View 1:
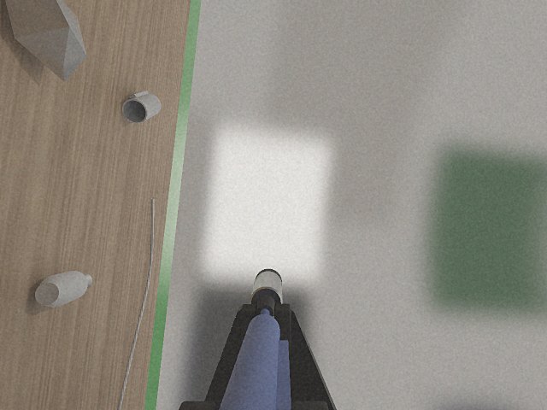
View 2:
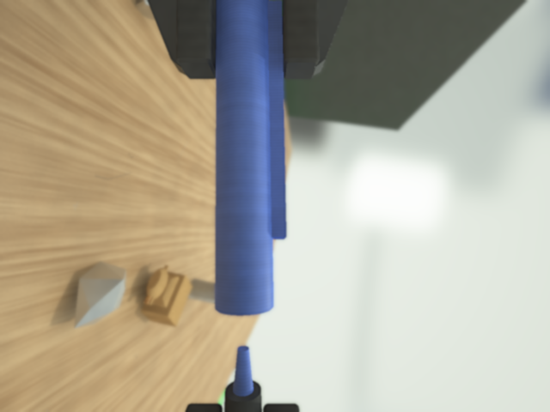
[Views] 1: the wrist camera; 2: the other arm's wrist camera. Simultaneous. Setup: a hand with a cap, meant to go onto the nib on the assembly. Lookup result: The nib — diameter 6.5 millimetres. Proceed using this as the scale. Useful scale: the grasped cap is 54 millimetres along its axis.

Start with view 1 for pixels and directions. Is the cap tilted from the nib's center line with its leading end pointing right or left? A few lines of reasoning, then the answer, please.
Leading end at [263, 330]
30 mm back along its center line: [253, 384]
If it were straight, that would be at [256, 399]
The difference has a component of 4.5 px left
At about 5.16 px/mm, that's 4.5 / 5.16 = 0.9 mm
Its back end leans asin(0.9 / 30) = 2° that way, so its leading end points right
So: right
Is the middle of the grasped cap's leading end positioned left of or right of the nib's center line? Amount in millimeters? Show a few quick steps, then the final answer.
Leading end at [263, 330], nib at [264, 321]
Gap along the axis ≈ 6.3 mm
Pushed straight on, it lands at [264, 321]
Its miss has a component of 0.7 px right
Scale that way ≈ 3.14 px/mm
Offset = 0.7 / 3.14 = 0.2 mm
So: right, 0.2 mm
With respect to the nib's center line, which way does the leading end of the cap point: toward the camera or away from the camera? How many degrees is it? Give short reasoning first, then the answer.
If it were straight, the cap would be seen about 24° from end-on
It's seen about 19° from end-on
Its back end leans 24 - 19 = 5° toward the camera, so its leading end points away from the camera
So: away, 5 degrees
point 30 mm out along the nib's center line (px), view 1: [257, 379]
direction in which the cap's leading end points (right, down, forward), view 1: [0.05, 0.10, 0.99]
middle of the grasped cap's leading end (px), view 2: [244, 308]
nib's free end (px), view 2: [243, 348]
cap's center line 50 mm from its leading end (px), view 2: [242, 20]
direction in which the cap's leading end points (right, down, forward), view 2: [0.02, 0.99, -0.12]
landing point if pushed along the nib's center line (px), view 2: [244, 348]
